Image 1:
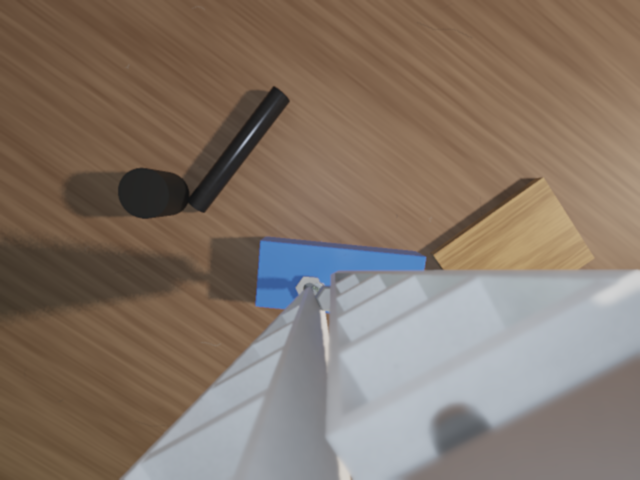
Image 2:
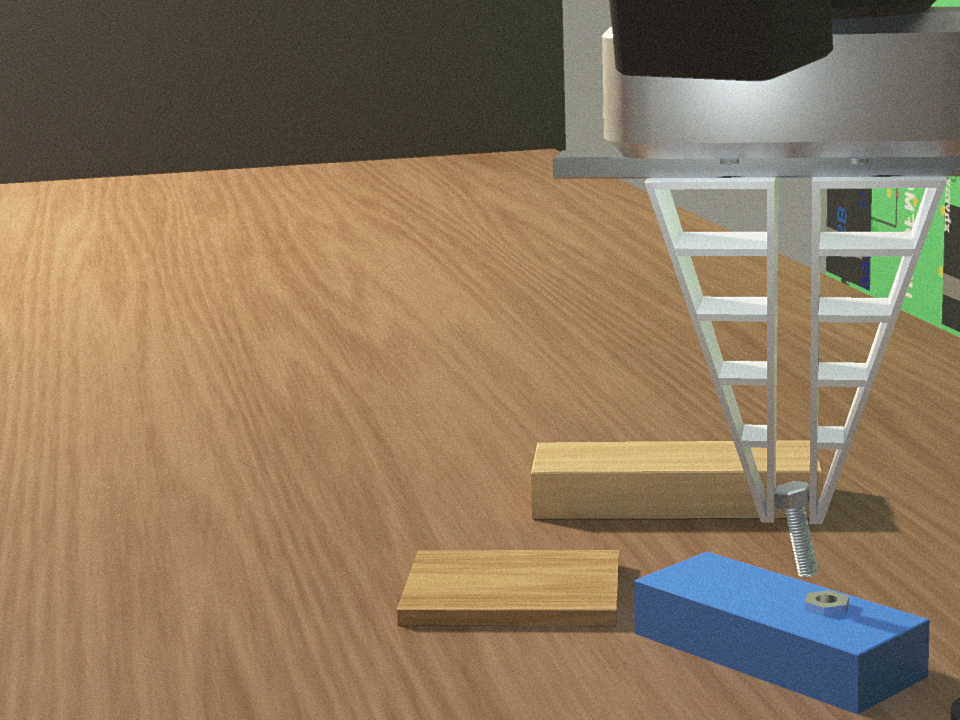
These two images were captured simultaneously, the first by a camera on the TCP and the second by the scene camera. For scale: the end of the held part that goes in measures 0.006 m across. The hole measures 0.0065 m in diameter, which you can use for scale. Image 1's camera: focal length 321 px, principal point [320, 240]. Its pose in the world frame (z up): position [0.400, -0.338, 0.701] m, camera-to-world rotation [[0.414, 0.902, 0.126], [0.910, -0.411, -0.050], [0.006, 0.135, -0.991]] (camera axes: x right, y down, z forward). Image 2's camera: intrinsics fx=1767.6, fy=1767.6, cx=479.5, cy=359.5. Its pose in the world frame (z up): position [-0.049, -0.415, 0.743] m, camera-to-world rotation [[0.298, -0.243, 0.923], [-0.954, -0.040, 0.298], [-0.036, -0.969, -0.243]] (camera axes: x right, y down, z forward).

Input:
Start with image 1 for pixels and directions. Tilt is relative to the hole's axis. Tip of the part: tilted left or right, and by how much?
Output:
Left by 9.1°
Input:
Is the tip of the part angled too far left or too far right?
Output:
Too far left
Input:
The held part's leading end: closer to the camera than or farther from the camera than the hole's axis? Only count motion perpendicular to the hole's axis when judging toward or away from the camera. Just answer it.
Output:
Closer
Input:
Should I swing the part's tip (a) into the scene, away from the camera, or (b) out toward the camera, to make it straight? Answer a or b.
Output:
b
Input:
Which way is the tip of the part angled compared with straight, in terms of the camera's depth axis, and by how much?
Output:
Away from the camera, 7.0°
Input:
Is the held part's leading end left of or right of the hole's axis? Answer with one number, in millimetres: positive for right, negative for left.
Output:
4
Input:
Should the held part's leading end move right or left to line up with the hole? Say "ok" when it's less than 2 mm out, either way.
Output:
Left
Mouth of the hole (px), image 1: [309, 289]
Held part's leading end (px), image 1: [318, 288]
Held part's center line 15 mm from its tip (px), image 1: [324, 293]
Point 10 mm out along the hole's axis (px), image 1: [308, 295]
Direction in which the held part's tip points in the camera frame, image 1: [-0.17, -0.02, 0.99]
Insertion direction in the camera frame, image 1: [-0.01, -0.14, 0.99]
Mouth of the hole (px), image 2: [826, 598]
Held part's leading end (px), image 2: [808, 573]
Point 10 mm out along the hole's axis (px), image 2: [827, 566]
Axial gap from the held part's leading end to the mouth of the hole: 8 mm
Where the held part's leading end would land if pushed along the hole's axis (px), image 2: [808, 598]
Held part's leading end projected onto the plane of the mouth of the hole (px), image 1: [318, 283]
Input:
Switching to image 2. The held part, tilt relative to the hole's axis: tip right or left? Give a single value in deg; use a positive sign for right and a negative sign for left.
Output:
11.5
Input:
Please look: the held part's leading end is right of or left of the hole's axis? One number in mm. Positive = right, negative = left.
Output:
-5
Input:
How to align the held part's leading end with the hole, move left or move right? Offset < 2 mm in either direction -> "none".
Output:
Right
